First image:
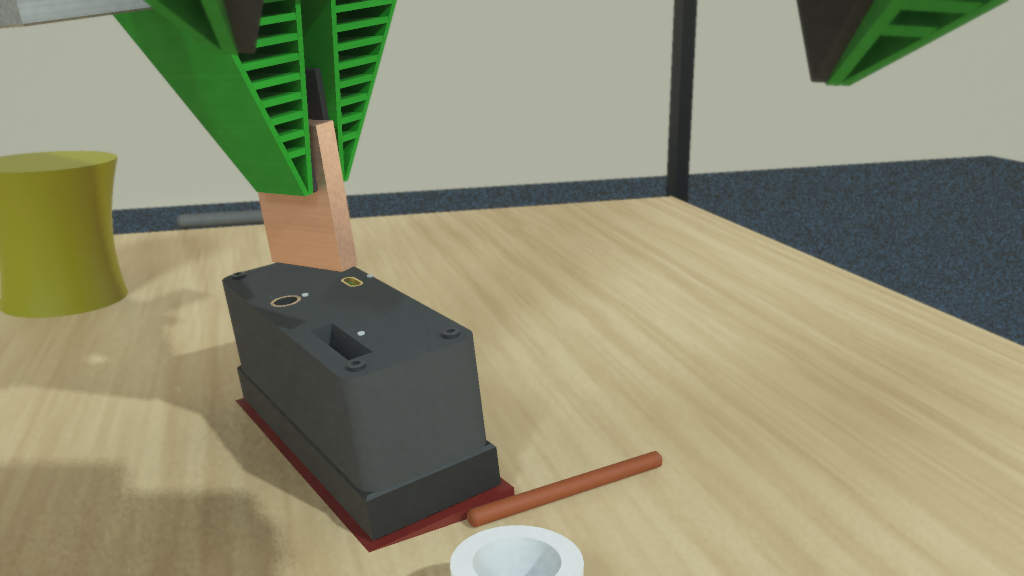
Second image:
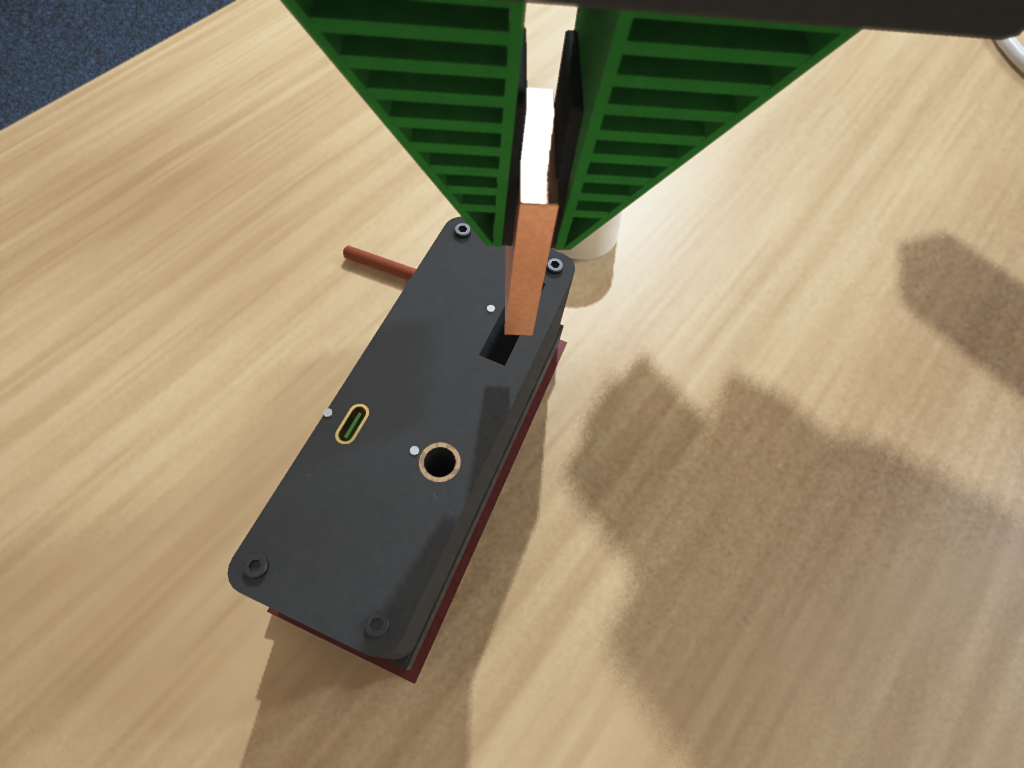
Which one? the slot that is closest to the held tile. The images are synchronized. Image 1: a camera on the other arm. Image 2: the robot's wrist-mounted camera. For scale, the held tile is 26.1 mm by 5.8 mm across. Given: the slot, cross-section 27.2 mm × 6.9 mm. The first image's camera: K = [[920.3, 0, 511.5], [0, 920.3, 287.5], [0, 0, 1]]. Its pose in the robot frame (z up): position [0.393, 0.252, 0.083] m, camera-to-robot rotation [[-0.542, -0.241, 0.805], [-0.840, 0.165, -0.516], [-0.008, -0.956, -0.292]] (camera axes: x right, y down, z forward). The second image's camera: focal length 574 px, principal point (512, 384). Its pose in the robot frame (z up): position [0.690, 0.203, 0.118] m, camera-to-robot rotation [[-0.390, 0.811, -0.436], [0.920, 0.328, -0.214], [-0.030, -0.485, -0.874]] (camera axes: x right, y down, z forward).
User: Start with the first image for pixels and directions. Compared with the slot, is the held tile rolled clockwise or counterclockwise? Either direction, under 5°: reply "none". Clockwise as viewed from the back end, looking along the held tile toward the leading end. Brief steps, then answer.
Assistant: Across its leading end, its midline runs from (306, 267) to (321, 260)
Matched to the slot, that would run from (303, 266) to (324, 260)
So it's rolled about 23° counterclockwise
Answer: Counterclockwise

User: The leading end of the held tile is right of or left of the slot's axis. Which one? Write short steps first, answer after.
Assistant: Leading end at (314, 263), slot at (339, 340)
Gap along the axis ≈ 21.2 mm
Pushed straight in, it lands at (327, 337)
Its miss has a component of 11.1 px left
Scale that way ≈ 3.79 px/mm
Offset = 11.1 / 3.79 = 2.9 mm
Answer: Left

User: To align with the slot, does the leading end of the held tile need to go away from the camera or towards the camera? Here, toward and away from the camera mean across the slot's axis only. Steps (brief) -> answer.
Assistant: The first image: leading end at (314, 263), slot at (339, 340)
The second image: leading end at (518, 284), slot at (513, 318)
Let g be the gap along the axis, d the offset away from the first image's camera, and s the offset to the right in the first image
s ≈ -2.9 mm
In the first image it looks 21.2 mm out along the axis: 0.93 g + 0.38 d = 21.2
In the second image it looks 7.4 mm out along the axis: 0.55 g - 0.68 d + 0.48 s = 7.4
Solving: g = 21.1 mm, d = 4.1 mm
Answer: Towards

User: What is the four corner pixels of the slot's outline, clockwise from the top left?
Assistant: (309, 330), (332, 323), (373, 352), (348, 360)

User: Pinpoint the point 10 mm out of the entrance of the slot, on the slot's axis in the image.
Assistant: (333, 306)

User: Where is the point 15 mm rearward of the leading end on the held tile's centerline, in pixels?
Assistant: (303, 208)

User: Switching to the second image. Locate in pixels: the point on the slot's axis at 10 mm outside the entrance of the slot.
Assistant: (516, 295)

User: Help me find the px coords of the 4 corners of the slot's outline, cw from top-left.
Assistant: (521, 274), (545, 283), (504, 365), (478, 355)

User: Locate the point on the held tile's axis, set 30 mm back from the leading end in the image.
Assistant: (532, 178)

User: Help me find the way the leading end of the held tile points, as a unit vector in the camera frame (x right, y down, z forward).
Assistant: [-0.07, 0.44, 0.89]

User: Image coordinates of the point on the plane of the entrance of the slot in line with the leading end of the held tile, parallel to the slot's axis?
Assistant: (511, 334)
